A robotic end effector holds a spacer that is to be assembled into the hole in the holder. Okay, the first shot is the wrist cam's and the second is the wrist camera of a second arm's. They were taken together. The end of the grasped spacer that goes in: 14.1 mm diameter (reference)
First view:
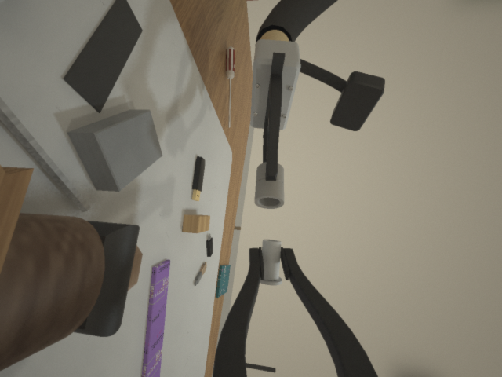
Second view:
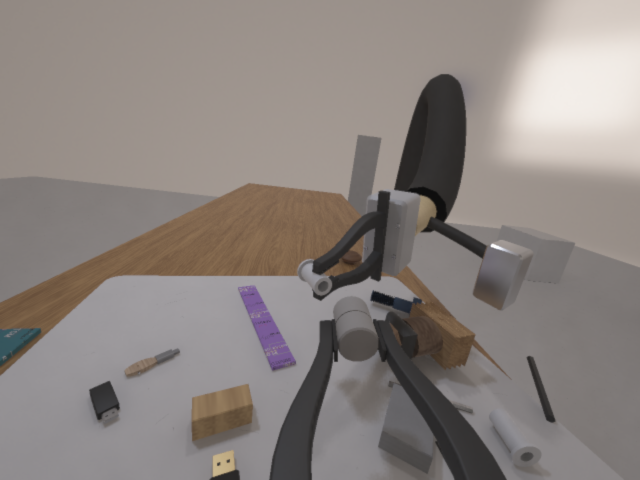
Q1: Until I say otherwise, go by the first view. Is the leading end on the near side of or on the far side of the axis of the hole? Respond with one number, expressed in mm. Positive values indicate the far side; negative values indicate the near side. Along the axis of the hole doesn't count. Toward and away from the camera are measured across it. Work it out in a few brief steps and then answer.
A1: The first view: leading end at [271, 240], hole at [269, 202]
The second view: leading end at [323, 286], hole at [350, 311]
Let g be the gap along the axis, d the offset away from the first view's camera, and s the offset to the right in the first view
s ≈ 2.9 mm
In the first view it looks 28.5 mm out along the axis: 0.9 g + 0.43 d = 28.5
In the second view it looks -14.8 mm across the axis (right is positive): -0.94 d + 0.34 s = -14.8
Solving: g = 23.6 mm, d = 16.8 mm
Final answer: 16.8

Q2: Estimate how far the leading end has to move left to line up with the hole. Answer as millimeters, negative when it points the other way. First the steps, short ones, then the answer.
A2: Leading end at [271, 240], hole at [269, 202]
Gap along the axis ≈ 23.6 mm
Pushed straight in, it lands at [272, 211]
Its miss has a component of 3.7 px right
Scale that way ≈ 1.28 px/mm
Offset = 3.7 / 1.28 = 2.9 mm
Final answer: 2.9

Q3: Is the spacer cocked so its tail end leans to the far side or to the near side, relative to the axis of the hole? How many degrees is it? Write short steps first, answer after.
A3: If it were straight, the spacer would be seen about 75° from end-on
It's seen about 97° from end-on
Its tail end leans 97 - 75 = 22° to the far side, so its leading end points to the near side
Final answer: 22 degrees to the far side

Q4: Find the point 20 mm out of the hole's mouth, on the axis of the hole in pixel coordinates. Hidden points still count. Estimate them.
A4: [268, 228]

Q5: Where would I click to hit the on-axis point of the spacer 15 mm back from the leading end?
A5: [270, 261]

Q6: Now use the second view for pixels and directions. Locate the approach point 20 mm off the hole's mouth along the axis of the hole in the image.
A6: [346, 294]

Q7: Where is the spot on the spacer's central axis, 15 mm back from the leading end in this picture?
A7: [315, 277]

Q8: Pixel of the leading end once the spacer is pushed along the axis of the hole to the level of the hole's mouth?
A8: [324, 305]

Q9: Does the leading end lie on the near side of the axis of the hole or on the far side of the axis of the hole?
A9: Near side
